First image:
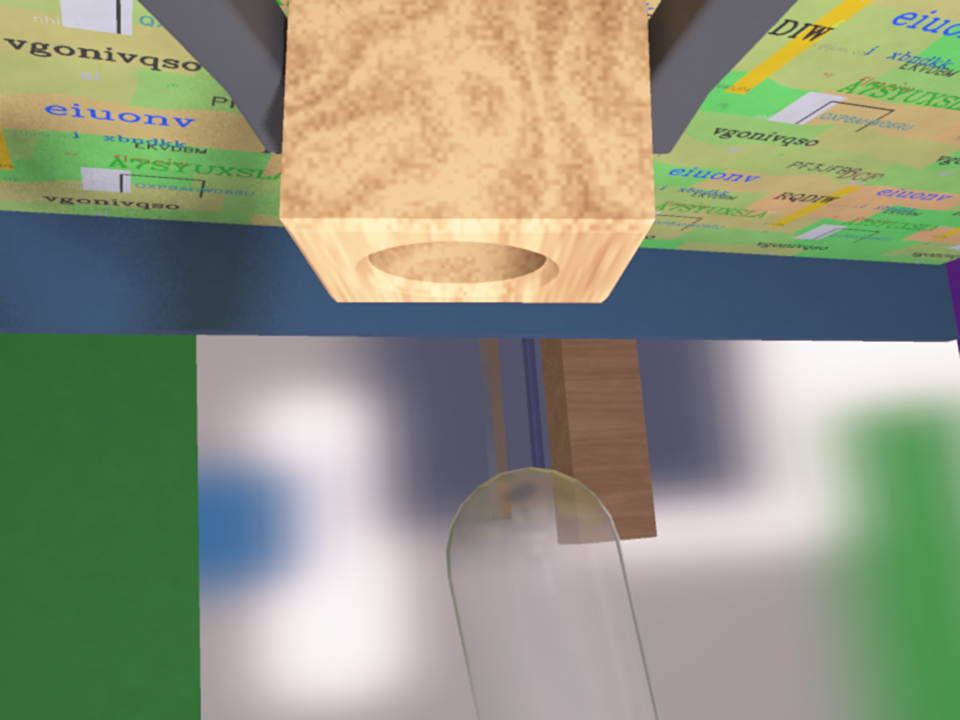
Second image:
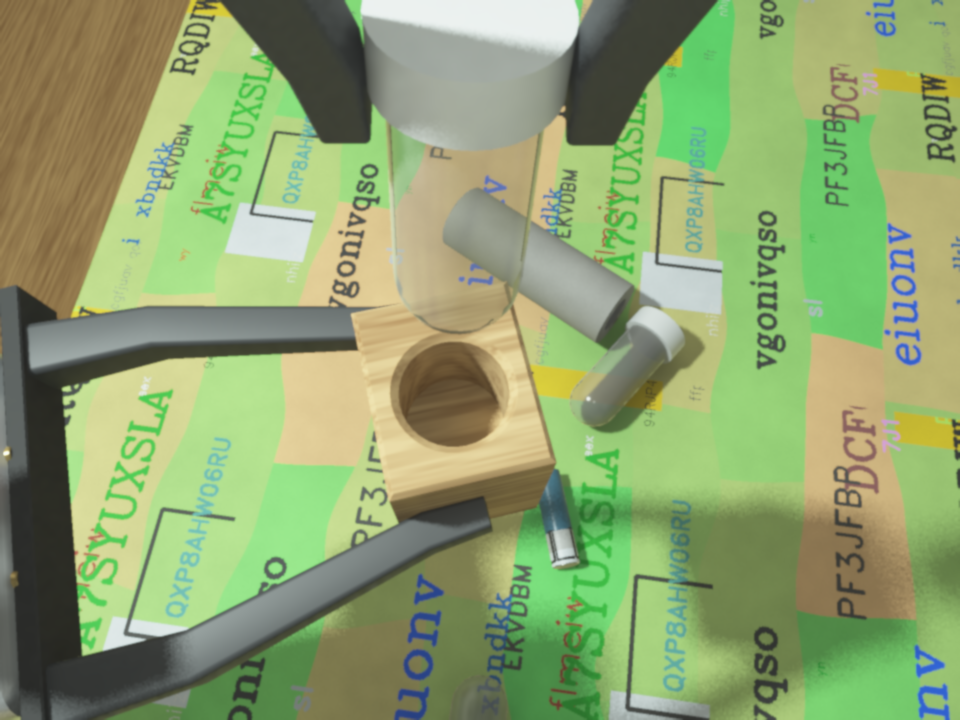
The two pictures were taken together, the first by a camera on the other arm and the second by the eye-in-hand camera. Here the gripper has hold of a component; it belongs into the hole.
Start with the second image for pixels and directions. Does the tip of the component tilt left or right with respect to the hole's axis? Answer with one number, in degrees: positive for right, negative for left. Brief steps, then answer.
Tip at [456, 307]
50 mm back along its center line: [464, 132]
If it were straight, that would be at [454, 185]
The difference has a component of 11.4 px right
At about 6.0 px/mm, that's 11.4 / 6.0 = 1.9 mm
Its tail end leans asin(1.9 / 50) = 2° that way, so its tip points left
Answer: -2
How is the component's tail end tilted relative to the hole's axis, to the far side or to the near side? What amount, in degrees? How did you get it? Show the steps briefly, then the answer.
If it were straight, the component would be seen about 23° from end-on
It's seen about 36° from end-on
Its tail end leans 36 - 23 = 13° to the far side, so its tip points to the near side
Answer: Far side, 13°
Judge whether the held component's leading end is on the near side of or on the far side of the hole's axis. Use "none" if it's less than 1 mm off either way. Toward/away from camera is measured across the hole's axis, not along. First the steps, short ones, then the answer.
The second image: tip at [456, 307], hole at [453, 390]
The first image: tip at [514, 470], hole at [457, 272]
Let g be the gap along the axis, d the offset away from the second image's camera, and s the offset to the right in the second image
s ≈ 1.0 mm
In the second image it looks 18.1 mm out along the axis: 0.31 g + 0.95 d - 0.01 s = 18.1
In the first image it looks 30.1 mm out along the axis: 0.96 g + 0.05 d + 0.27 s = 30.1
Solving: g = 30.6 mm, d = 9.1 mm
Answer: Far side
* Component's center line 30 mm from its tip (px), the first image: [557, 668]
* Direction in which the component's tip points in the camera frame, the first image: [-0.21, -0.97, 0.10]
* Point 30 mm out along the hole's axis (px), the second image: [452, 347]
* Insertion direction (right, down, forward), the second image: [-0.03, 0.35, 0.94]
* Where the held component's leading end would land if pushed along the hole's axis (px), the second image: [457, 355]
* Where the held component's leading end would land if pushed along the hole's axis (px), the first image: [513, 277]
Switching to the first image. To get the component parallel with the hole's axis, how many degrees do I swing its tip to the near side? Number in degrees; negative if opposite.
-5
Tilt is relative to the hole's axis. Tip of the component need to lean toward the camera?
No
